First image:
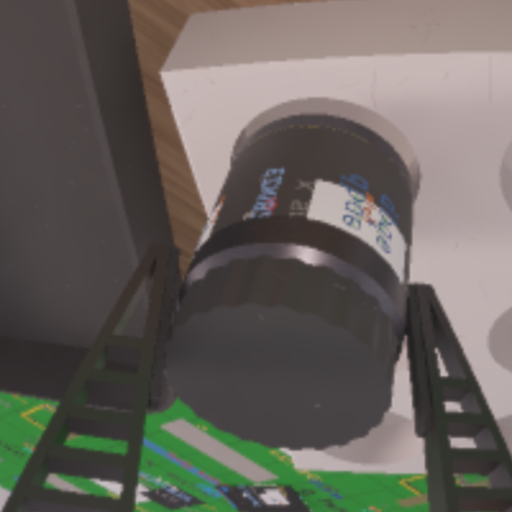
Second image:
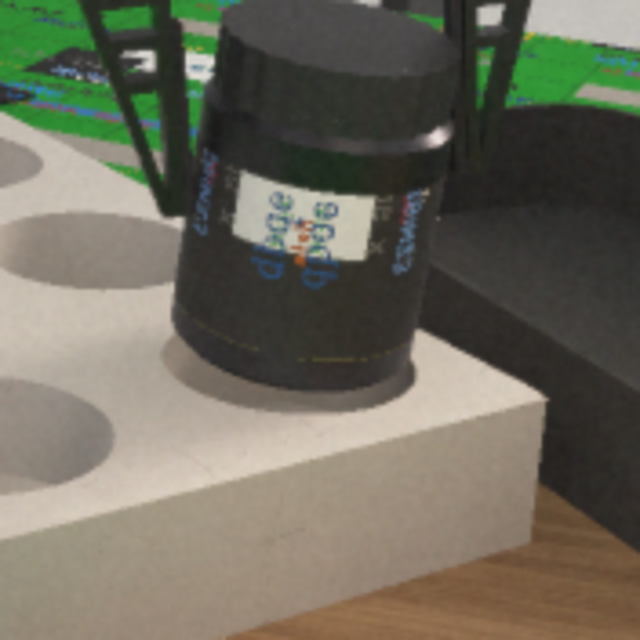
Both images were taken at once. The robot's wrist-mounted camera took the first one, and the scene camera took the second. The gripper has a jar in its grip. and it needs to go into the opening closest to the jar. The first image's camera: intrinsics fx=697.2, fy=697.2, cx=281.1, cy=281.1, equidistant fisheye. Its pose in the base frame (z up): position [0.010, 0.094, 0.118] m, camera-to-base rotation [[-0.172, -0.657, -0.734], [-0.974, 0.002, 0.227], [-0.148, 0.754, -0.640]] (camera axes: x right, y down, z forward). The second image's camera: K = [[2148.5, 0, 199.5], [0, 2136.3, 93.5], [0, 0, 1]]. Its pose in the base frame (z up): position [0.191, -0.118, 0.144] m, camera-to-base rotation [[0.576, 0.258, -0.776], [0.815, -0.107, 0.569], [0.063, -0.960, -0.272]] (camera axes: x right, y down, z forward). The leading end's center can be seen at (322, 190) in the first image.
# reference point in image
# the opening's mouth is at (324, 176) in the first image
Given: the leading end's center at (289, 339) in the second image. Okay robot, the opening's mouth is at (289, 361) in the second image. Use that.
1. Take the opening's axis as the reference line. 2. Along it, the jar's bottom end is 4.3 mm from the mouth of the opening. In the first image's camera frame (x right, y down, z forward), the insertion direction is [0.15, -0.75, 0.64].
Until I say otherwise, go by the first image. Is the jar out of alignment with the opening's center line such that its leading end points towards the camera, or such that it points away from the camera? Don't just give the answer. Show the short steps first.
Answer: Leading end at (322, 190)
50 mm back along its center line: (286, 339)
If it were straight, that would be at (294, 354)
The difference has a component of 12.9 px towards the camera
At about 2.84 px/mm, that's 12.9 / 2.84 = 4.5 mm
Its rear end leans asin(4.5 / 50) = 5° that way, so its leading end points away from the camera
Answer: Away

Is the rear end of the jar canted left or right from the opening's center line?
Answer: Left

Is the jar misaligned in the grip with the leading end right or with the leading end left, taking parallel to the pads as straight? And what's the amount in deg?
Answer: 11° right

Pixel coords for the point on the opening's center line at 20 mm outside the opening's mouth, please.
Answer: (315, 232)

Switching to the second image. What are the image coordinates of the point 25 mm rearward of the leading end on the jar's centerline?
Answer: (309, 219)

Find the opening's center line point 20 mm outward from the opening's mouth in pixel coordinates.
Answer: (297, 263)

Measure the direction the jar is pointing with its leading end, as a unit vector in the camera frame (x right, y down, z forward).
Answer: [-0.14, 0.93, 0.34]

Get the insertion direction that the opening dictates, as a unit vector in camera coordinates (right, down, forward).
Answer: [-0.06, 0.96, 0.27]

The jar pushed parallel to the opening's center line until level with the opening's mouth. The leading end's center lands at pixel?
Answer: (288, 359)

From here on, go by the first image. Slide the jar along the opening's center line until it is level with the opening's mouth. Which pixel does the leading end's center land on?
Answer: (323, 178)
